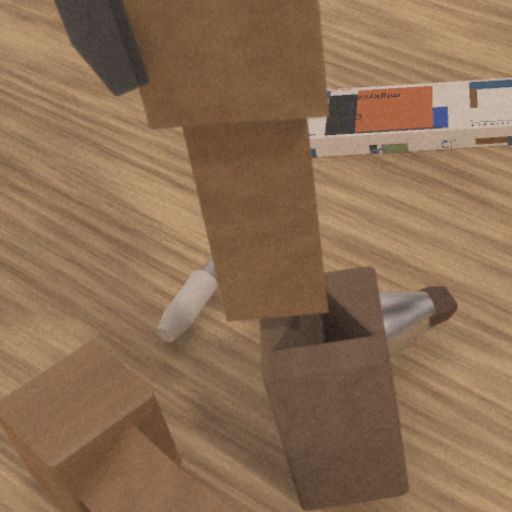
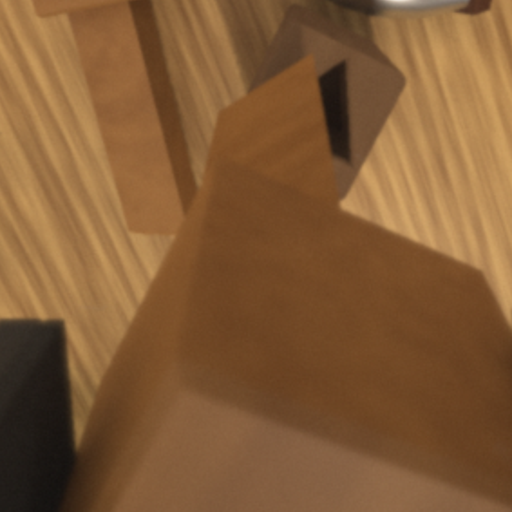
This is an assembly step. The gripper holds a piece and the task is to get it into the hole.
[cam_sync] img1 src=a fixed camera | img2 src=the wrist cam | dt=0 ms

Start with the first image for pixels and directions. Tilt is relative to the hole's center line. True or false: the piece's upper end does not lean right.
false
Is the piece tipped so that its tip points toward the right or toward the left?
Its tip points toward the left.
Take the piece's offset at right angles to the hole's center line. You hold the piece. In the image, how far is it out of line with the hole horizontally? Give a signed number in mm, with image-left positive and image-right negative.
+9 mm
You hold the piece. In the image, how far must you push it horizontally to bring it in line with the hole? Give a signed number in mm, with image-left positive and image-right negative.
-9 mm
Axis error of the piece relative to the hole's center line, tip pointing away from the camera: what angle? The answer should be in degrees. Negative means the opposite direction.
+7
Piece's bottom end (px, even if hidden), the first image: (277, 297)
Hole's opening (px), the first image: (320, 320)
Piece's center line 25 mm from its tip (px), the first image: (265, 224)
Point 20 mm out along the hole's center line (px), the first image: (307, 259)
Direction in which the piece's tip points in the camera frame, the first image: [-0.03, 0.62, 0.78]
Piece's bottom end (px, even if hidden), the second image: (282, 106)
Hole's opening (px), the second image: (317, 114)
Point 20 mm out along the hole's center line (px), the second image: (322, 139)
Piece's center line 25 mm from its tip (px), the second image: (283, 158)
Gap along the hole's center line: 9 mm
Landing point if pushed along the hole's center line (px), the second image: (283, 96)
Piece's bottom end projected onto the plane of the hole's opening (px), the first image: (284, 325)
